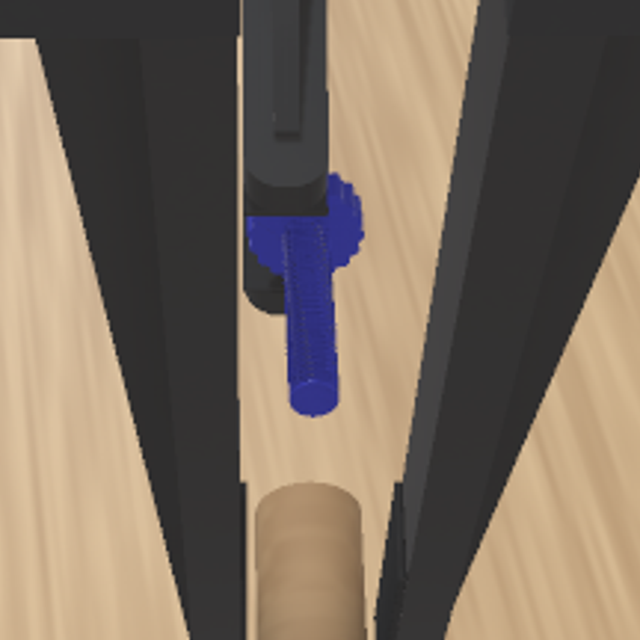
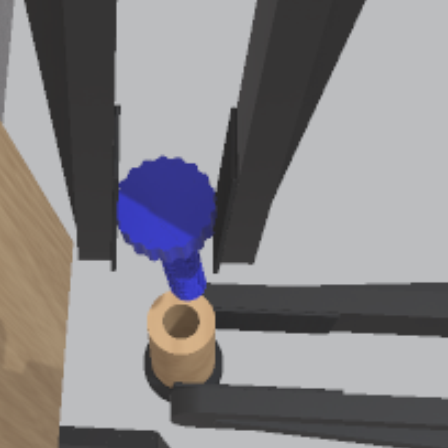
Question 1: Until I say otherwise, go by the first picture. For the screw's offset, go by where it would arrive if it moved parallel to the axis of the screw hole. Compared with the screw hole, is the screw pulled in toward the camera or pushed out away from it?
Pulled in

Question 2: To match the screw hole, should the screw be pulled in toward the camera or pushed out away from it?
Pushed out

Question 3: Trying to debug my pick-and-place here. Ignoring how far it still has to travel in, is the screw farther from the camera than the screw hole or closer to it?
Closer

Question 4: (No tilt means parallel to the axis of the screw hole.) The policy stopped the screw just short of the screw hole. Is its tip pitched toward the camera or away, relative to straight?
Its tip is pitched toward the camera.

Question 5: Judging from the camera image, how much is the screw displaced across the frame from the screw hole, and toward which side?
1.1 mm toward the right
